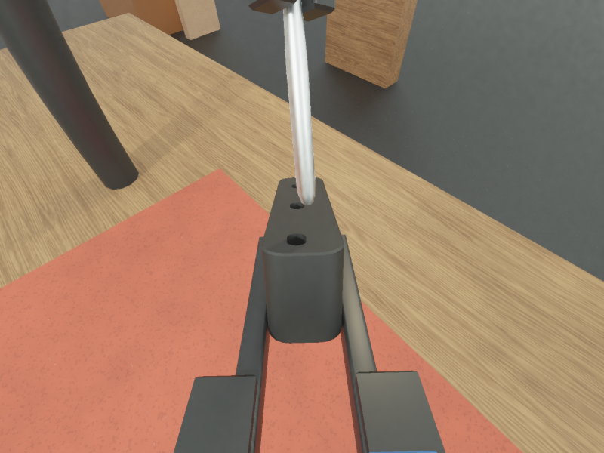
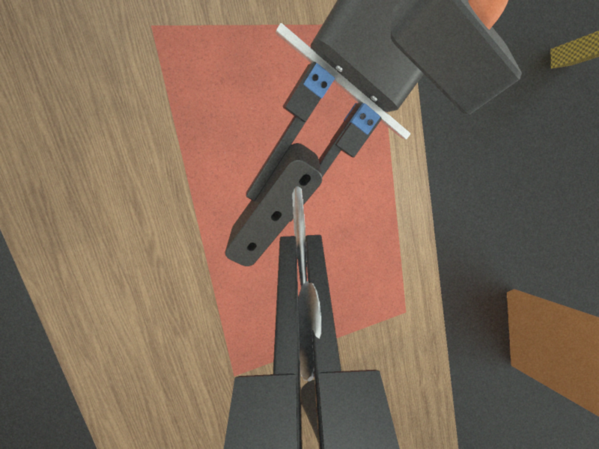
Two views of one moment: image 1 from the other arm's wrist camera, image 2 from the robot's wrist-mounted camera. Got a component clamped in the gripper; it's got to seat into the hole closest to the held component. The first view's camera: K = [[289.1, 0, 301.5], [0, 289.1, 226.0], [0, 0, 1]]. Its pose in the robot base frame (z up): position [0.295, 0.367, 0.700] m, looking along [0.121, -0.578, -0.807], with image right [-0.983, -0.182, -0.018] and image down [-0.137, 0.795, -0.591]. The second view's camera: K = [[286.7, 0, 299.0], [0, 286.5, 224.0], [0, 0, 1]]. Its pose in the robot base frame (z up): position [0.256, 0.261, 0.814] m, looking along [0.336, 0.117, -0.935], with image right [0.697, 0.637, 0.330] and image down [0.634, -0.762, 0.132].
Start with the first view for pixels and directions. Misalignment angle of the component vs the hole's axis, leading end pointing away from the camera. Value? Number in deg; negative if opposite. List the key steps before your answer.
Leading end at (307, 202)
50 mm back along its center line: (294, 37)
If it were straight, that would be at (303, 35)
The difference has a component of 1.7 px away from the camera
At about 0.81 px/mm, that's 1.7 / 0.81 = 2.1 mm
Its tail end leans asin(2.1 / 50) = 2° that way, so its leading end points toward the camera
=> -2

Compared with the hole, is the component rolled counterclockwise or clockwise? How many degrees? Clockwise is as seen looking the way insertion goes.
Counterclockwise, 18°

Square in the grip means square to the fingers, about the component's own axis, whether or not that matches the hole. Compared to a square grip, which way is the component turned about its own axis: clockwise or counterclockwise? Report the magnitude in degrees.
Clockwise, 20°

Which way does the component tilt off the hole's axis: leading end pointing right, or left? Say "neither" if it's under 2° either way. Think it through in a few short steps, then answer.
Leading end at (307, 202)
50 mm back along its center line: (294, 37)
If it were straight, that would be at (303, 35)
The difference has a component of 9.3 px left
At about 3.46 px/mm, that's 9.3 / 3.46 = 2.7 mm
Its tail end leans asin(2.7 / 50) = 3° that way, so its leading end points right
=> Right

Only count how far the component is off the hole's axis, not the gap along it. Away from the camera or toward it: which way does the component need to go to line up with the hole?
toward

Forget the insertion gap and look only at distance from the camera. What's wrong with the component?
Too far from the camera.
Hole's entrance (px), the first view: (296, 239)
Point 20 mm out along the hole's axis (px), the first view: (294, 183)
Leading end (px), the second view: (296, 189)
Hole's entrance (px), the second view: (304, 180)
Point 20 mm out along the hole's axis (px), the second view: (306, 193)
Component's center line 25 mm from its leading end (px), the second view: (298, 210)
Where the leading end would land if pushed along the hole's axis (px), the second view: (296, 181)
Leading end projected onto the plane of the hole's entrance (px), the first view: (307, 233)
